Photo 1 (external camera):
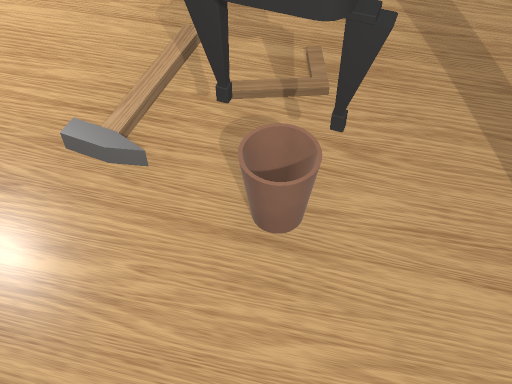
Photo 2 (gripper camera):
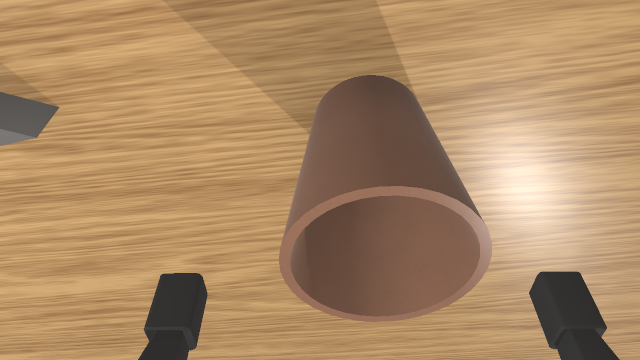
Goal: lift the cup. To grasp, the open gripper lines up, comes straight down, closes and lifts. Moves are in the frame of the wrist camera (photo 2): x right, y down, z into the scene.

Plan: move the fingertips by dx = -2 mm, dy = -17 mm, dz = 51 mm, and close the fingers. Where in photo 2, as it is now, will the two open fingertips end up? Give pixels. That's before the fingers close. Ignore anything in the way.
(234, 204) and (463, 203)

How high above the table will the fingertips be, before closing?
49 mm

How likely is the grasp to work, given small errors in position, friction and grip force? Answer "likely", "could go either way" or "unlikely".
could go either way

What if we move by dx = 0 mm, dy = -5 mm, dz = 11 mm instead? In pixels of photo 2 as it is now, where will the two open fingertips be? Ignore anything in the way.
(214, 256) and (515, 255)

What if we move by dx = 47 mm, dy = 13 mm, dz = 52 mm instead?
(371, 289) and (600, 288)

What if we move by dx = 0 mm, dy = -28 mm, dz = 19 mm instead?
(221, 171) and (502, 169)

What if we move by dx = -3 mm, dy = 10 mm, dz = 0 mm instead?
(191, 324) and (518, 323)

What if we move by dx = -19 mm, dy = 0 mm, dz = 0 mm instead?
(130, 284) and (455, 282)

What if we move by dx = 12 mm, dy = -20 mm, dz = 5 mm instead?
(257, 204) and (570, 202)

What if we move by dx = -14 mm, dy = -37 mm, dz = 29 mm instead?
(183, 144) and (446, 141)

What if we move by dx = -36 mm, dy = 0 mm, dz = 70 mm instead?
(156, 245) and (361, 244)
